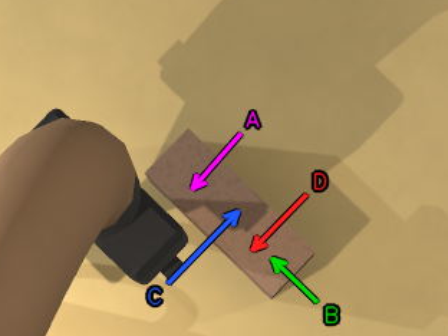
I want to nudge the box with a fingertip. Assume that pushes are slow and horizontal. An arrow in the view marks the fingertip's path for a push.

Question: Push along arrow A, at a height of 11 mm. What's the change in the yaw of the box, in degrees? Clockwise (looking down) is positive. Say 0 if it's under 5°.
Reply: -24
